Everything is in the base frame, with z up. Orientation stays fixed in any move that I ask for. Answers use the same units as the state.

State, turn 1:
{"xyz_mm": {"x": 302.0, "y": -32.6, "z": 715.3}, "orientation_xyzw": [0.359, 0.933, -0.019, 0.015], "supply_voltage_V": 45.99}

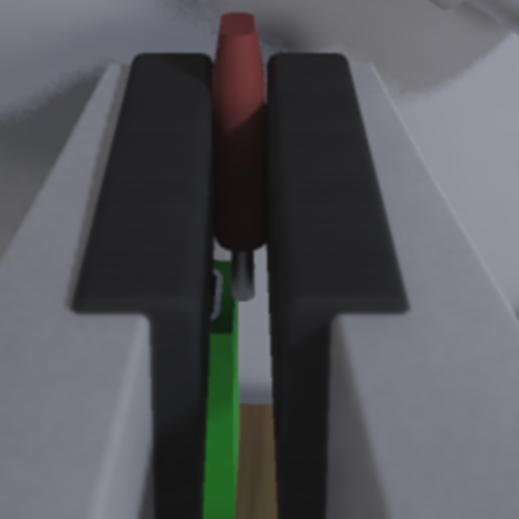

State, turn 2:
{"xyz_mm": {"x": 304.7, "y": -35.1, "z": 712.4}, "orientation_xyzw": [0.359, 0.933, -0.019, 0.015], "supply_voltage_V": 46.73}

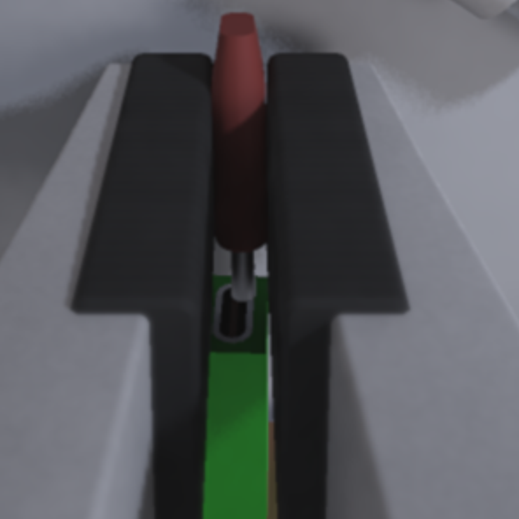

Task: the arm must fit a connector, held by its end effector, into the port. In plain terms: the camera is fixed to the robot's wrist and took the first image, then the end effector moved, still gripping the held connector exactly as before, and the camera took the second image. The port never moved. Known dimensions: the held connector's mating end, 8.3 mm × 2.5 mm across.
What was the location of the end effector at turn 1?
{"x": 302.0, "y": -32.6, "z": 715.3}
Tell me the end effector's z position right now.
712.4
